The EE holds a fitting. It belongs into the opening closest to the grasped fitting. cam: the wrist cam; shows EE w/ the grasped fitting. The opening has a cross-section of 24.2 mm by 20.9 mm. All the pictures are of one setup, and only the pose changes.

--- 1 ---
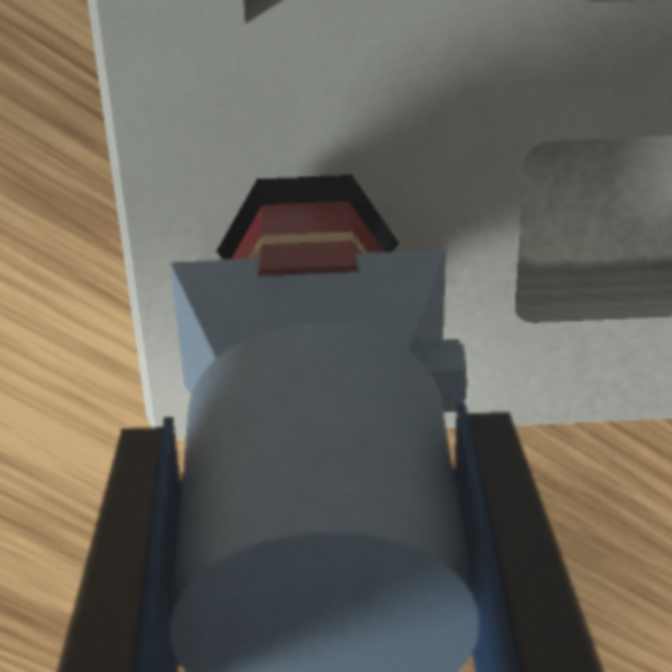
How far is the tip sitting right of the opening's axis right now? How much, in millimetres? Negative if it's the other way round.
0.0
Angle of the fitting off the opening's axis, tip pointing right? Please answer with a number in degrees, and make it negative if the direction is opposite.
0
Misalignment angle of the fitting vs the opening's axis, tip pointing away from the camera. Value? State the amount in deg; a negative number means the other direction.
0
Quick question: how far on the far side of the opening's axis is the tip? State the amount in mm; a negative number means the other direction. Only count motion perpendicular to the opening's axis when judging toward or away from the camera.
0.0
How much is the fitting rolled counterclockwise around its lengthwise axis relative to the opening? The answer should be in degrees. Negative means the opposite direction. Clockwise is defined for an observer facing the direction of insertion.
0

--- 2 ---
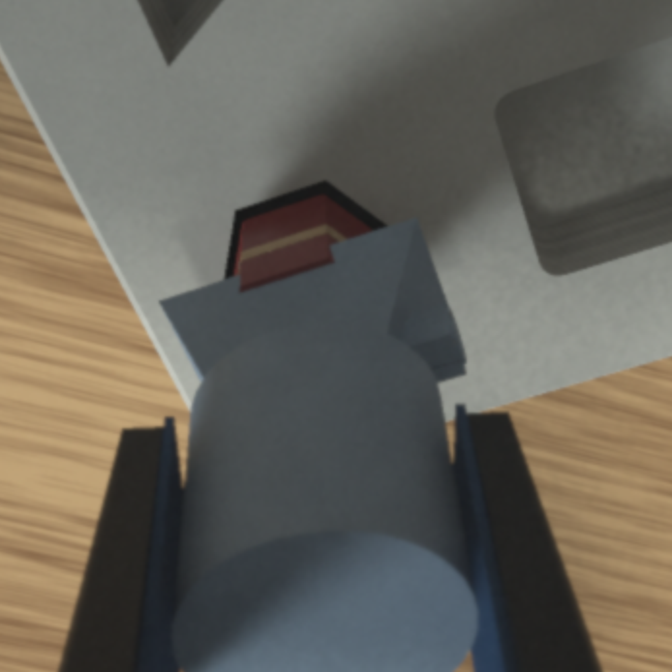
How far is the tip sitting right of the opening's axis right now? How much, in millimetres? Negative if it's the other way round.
0.0
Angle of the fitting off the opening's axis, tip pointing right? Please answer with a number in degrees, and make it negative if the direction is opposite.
0
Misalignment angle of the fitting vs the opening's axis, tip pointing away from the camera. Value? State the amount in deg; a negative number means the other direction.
0
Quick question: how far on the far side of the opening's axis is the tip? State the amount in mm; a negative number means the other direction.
+0.1
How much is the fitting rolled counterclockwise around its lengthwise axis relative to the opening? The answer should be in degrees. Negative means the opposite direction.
0

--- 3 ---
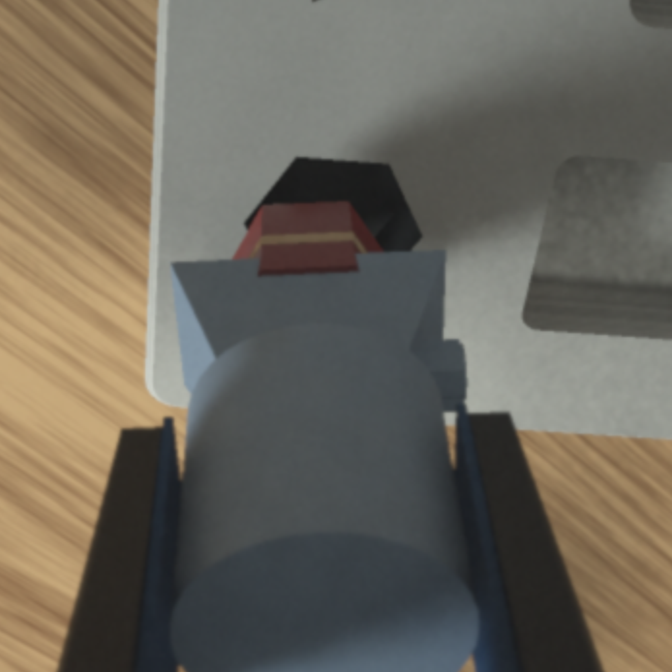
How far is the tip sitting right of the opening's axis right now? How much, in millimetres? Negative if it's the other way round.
-3.6
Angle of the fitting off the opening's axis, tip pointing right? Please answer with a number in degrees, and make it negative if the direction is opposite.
0
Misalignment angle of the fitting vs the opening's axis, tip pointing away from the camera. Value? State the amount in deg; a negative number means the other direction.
0
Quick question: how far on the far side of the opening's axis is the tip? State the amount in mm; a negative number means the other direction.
+0.2
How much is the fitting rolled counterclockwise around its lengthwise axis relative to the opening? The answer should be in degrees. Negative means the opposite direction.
+8

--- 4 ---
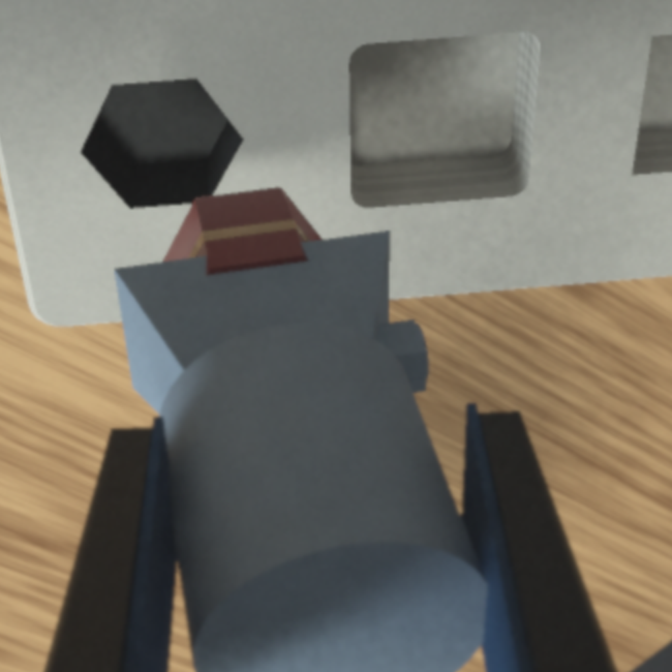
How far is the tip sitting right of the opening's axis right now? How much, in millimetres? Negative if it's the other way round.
+10.2
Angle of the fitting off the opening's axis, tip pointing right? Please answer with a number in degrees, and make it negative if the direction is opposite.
-6
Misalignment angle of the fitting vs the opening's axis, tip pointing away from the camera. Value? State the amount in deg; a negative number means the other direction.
0
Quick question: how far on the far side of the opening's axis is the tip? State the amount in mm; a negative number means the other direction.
-2.7
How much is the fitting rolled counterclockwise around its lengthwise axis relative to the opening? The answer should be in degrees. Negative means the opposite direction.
0

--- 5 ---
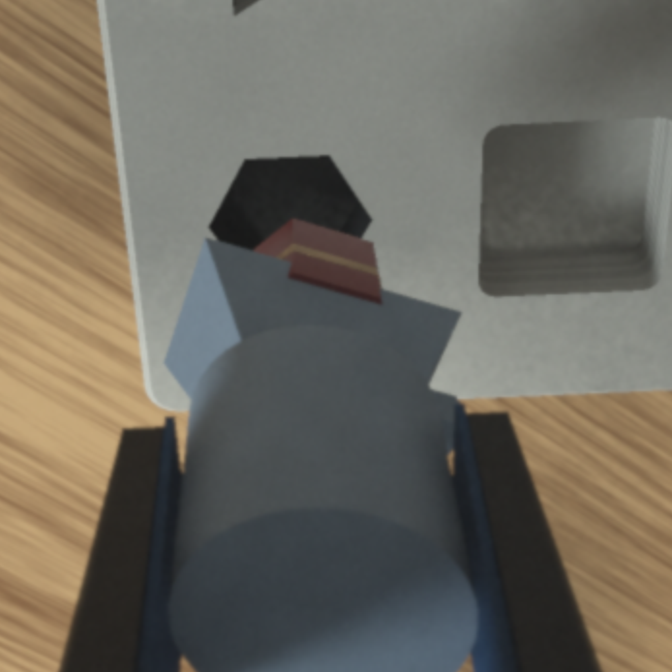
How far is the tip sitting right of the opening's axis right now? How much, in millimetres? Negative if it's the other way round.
+2.3
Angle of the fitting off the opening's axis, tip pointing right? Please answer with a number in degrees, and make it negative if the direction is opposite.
0
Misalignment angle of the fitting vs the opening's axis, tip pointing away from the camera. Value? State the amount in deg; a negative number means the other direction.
0
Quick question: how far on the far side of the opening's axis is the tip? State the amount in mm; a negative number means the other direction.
-1.7
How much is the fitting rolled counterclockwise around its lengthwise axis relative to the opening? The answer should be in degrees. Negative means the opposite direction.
-21

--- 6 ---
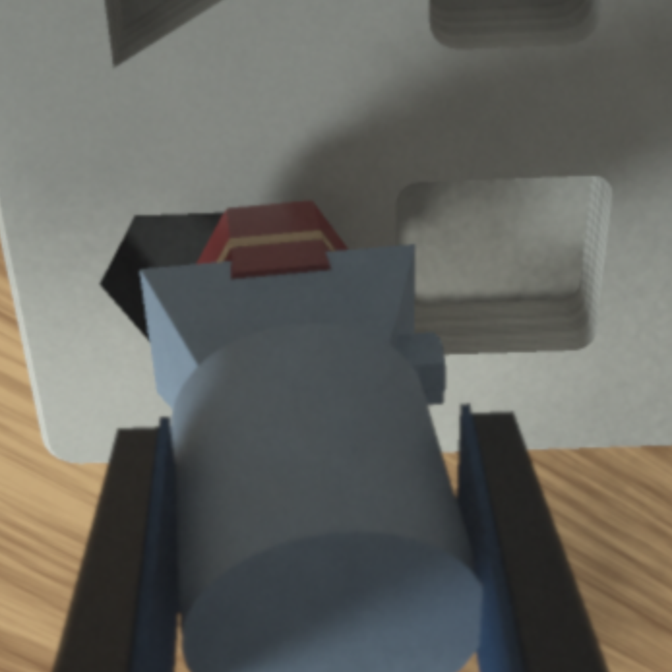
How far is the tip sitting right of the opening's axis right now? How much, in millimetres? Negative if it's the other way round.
+10.9
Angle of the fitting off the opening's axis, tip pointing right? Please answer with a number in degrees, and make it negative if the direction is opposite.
-6
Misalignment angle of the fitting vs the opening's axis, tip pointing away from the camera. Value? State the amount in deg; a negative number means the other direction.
+1
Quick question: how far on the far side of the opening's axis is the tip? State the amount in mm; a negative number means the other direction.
-6.8
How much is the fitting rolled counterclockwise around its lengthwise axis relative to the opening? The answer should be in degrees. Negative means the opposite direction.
0

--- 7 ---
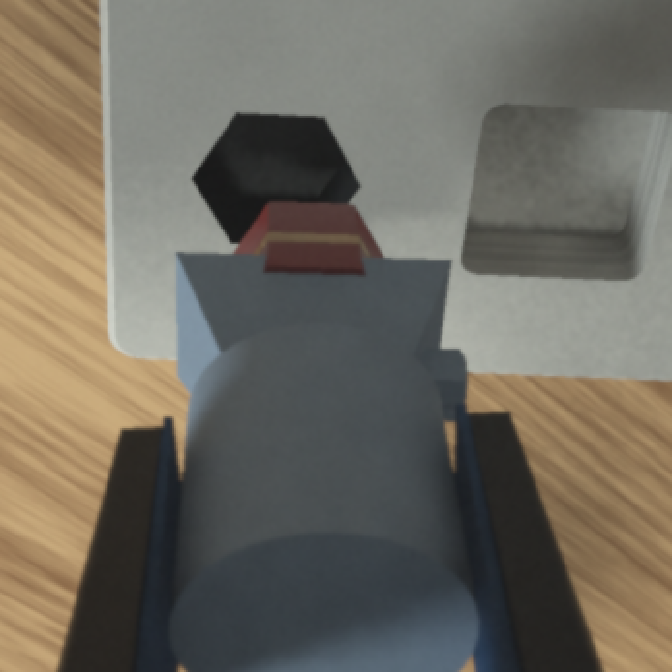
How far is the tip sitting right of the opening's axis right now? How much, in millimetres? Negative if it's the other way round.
+4.0
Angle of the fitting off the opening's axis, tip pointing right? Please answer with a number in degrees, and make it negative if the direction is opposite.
0
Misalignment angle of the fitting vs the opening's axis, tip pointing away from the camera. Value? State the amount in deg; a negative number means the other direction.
0
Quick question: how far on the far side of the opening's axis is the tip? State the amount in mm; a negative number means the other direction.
+0.6
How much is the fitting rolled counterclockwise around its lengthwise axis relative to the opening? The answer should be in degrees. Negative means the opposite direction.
+1

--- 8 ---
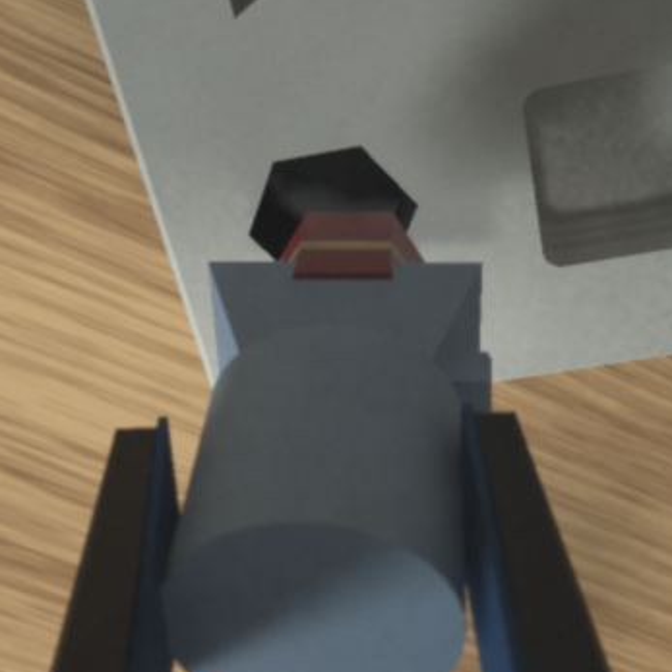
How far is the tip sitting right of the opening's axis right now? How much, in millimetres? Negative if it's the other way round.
+2.8
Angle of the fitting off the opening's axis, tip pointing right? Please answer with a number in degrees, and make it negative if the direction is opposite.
+3
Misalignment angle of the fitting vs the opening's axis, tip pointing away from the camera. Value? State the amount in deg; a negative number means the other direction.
+1
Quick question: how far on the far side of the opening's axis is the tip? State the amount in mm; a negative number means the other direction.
-0.6
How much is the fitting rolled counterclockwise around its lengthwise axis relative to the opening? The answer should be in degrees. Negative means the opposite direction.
-10
